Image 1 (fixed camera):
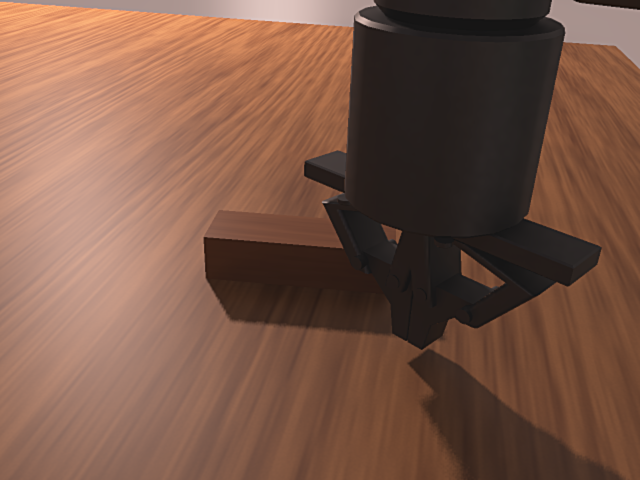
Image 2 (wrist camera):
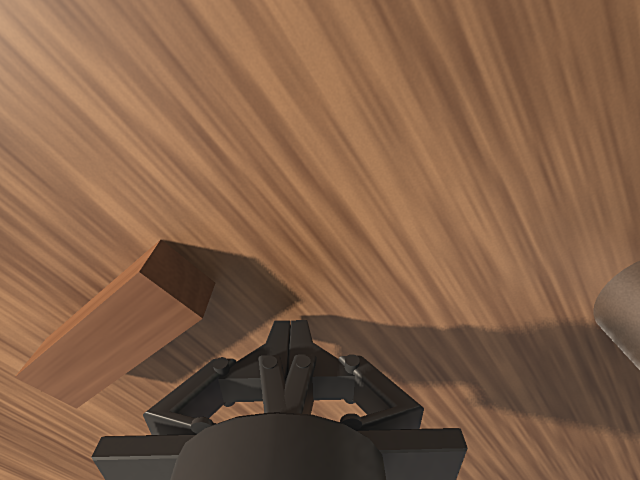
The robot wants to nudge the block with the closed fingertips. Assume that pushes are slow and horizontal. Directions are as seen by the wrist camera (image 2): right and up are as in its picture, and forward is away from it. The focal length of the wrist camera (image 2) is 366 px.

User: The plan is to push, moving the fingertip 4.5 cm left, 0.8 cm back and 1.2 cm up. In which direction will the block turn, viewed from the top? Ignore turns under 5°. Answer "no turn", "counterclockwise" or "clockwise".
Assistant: counterclockwise

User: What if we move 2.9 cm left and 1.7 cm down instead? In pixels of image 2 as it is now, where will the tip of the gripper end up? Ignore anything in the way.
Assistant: [211, 379]
